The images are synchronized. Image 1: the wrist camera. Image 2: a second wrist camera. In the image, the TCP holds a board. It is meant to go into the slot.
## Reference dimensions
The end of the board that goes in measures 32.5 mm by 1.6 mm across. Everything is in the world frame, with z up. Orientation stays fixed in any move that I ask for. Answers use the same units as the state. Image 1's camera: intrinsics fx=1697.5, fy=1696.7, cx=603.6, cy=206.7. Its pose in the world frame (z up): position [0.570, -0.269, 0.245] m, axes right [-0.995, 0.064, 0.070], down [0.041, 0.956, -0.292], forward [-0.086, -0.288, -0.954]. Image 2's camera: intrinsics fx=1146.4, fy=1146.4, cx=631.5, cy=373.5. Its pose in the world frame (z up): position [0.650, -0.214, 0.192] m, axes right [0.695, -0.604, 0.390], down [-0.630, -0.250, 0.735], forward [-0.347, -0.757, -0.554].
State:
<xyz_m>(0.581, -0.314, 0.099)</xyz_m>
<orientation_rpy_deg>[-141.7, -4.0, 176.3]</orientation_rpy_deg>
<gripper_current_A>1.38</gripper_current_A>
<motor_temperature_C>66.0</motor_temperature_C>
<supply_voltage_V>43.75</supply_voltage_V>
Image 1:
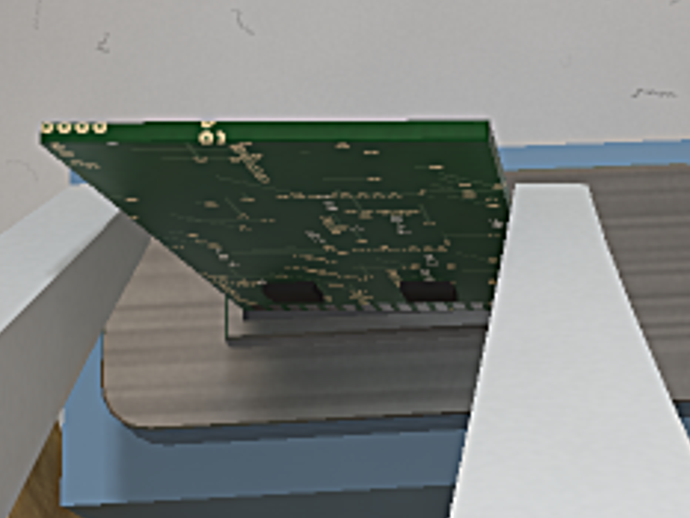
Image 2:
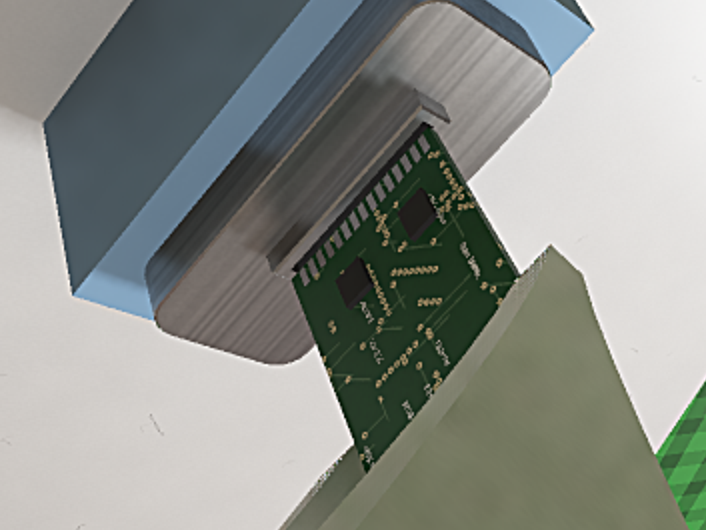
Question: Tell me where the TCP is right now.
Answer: (0.581, -0.314, 0.099)
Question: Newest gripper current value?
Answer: 1.38 A
